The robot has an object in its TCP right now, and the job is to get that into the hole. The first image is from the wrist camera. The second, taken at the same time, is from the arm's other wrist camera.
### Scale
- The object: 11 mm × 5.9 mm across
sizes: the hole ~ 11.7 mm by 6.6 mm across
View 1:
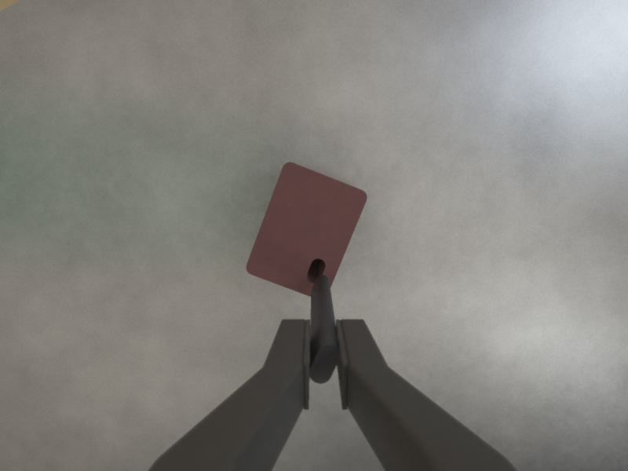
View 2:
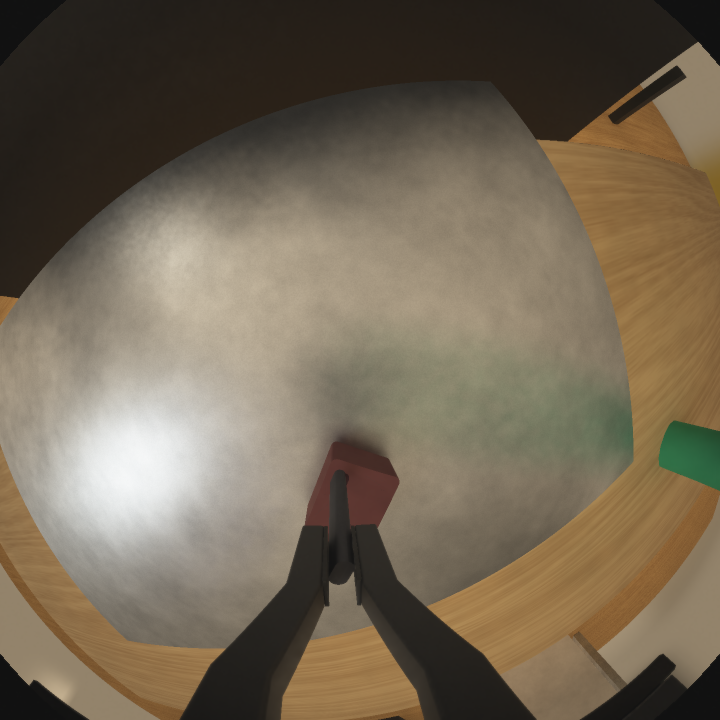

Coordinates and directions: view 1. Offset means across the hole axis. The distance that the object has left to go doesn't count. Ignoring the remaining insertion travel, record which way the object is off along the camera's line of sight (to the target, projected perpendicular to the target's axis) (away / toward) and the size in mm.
Away, 5.3 mm
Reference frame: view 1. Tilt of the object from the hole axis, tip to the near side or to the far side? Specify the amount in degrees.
0 degrees
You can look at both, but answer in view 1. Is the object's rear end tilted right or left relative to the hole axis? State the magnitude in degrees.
0 degrees
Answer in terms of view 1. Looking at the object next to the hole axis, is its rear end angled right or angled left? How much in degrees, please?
0 degrees
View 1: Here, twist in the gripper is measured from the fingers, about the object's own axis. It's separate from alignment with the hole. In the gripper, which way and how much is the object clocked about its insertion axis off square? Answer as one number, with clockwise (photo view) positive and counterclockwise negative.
23°
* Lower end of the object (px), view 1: [320, 286]
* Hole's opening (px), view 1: [316, 271]
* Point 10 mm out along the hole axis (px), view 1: [316, 277]
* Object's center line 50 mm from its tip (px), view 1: [322, 335]
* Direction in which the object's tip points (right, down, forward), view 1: [0.00, -0.16, 0.99]
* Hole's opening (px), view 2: [341, 482]
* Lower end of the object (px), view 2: [337, 479]
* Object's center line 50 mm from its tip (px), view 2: [339, 539]
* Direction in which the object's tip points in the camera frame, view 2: [-0.08, -0.04, 1.00]
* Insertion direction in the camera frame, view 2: [-0.08, -0.04, 1.00]
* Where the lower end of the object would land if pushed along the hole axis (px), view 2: [337, 473]
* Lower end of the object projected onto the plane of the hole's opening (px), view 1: [319, 282]
